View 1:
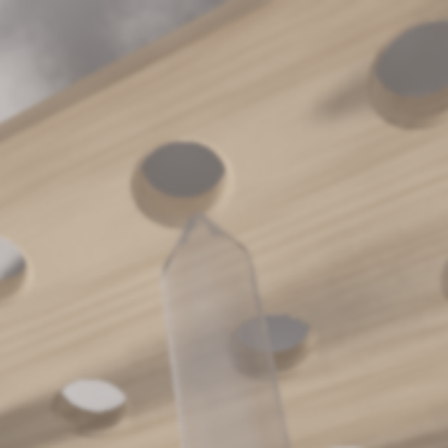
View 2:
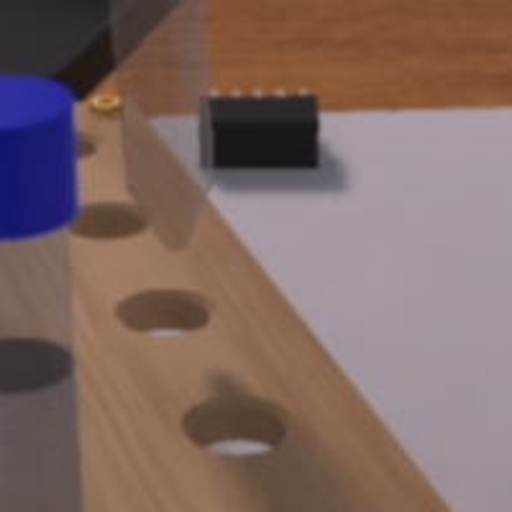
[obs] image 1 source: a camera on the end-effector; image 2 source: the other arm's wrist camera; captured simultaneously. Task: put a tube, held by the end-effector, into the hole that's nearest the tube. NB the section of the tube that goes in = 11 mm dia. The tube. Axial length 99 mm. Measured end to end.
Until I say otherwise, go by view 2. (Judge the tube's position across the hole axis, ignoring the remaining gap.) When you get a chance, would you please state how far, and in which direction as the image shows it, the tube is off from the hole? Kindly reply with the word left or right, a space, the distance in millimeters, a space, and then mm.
right 1.4 mm

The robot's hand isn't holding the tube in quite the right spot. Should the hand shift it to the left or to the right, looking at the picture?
It should shift it to the left.

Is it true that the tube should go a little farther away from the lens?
Yes

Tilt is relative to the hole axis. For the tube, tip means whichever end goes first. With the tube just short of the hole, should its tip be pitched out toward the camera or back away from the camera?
Out toward the camera

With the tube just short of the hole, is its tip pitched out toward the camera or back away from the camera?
Back away from the camera

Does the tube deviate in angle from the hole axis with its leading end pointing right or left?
right

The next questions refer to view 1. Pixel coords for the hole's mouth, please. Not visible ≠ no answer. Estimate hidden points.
x=182, y=185

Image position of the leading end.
x=198, y=222

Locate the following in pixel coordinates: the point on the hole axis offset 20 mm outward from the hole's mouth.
x=173, y=282

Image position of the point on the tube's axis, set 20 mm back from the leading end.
x=216, y=331

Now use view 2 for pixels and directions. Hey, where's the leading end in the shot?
x=175, y=246

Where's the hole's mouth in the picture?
x=165, y=311

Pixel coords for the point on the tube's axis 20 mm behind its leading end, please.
x=164, y=108

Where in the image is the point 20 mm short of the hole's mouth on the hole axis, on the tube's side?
x=162, y=171

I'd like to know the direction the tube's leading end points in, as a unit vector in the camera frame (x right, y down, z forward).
[0.06, 0.77, 0.63]

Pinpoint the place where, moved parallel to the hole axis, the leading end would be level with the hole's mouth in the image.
x=176, y=320

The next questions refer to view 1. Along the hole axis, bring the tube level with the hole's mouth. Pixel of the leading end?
x=201, y=172

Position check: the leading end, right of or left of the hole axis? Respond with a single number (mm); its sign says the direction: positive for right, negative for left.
2.5

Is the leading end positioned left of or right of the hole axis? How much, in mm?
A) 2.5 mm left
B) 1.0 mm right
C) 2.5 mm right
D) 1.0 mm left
C
